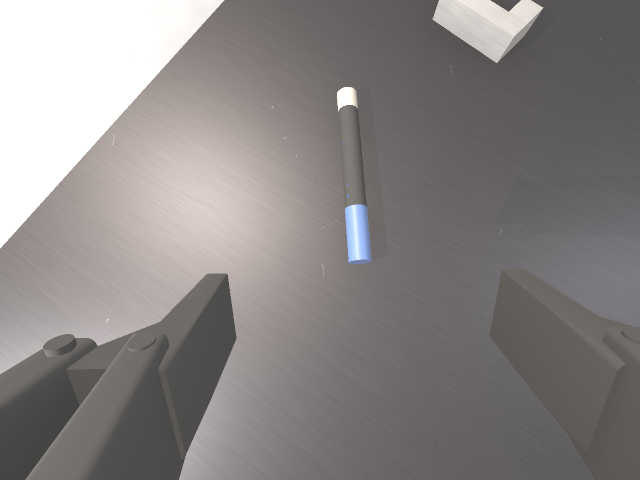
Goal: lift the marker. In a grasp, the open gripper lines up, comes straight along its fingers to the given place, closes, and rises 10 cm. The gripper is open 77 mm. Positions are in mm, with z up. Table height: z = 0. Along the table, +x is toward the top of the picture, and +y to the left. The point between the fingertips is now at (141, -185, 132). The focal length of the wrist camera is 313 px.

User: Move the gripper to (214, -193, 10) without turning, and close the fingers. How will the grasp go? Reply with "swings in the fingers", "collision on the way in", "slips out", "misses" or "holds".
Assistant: holds

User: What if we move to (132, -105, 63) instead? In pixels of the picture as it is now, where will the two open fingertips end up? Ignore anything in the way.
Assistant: (115, 332) and (265, 331)

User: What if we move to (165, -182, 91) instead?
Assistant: (256, 257) and (432, 254)

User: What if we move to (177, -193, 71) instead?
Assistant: (288, 242) and (439, 239)
